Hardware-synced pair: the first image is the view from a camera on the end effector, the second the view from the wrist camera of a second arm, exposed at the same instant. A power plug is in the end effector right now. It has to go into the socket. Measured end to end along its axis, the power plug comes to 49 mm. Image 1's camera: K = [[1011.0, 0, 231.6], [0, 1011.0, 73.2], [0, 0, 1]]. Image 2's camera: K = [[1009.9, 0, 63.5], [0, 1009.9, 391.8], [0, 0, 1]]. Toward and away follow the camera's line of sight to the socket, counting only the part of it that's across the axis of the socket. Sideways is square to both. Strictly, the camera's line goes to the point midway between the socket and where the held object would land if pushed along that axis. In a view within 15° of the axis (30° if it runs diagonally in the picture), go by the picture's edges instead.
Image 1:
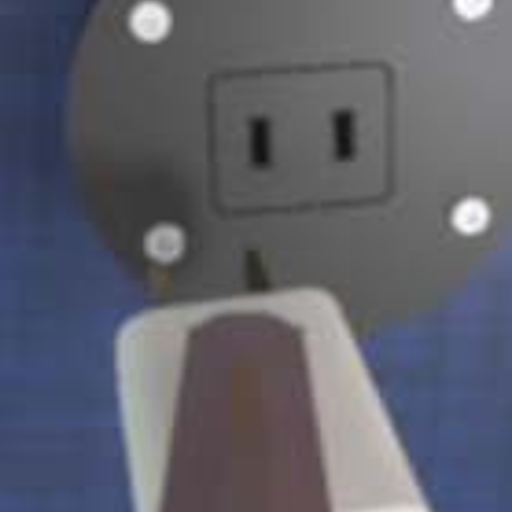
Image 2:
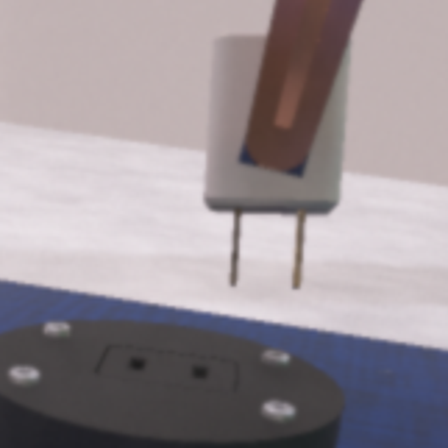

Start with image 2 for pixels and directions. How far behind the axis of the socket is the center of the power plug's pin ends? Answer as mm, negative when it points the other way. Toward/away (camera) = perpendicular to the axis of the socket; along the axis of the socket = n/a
12.4
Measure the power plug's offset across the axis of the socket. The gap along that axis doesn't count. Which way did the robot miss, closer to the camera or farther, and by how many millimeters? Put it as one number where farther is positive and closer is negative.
+12.4 mm
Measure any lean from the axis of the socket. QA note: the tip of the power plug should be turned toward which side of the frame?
Left
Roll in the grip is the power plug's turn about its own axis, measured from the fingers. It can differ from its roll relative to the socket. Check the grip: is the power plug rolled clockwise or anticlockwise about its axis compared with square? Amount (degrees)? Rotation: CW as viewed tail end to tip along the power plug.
0 degrees
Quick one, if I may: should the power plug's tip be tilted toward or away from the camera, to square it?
Away
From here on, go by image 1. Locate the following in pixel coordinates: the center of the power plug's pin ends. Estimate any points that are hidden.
(204, 271)
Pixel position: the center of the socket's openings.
(302, 139)
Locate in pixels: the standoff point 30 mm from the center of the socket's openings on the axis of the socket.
(348, 211)
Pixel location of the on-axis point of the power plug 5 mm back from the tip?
(211, 295)
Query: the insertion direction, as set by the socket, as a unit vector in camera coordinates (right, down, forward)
[-0.12, -0.23, 0.97]
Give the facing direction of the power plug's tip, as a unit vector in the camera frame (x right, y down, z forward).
[-0.20, -0.45, 0.87]
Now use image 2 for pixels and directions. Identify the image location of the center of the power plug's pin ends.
(264, 287)
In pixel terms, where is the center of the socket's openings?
(168, 367)
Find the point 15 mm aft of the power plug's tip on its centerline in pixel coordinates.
(269, 213)
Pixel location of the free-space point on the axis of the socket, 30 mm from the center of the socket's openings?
(187, 219)
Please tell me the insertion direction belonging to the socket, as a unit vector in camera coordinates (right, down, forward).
[-0.08, 0.94, 0.33]
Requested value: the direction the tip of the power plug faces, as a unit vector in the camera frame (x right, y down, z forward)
[-0.05, 1.00, 0.08]
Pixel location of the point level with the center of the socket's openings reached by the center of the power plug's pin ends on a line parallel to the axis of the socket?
(253, 361)
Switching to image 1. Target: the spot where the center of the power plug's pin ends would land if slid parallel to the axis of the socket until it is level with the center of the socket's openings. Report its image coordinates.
(195, 227)
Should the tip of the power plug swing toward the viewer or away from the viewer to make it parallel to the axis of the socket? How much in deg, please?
away, 15 degrees
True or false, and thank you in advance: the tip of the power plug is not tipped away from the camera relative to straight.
True
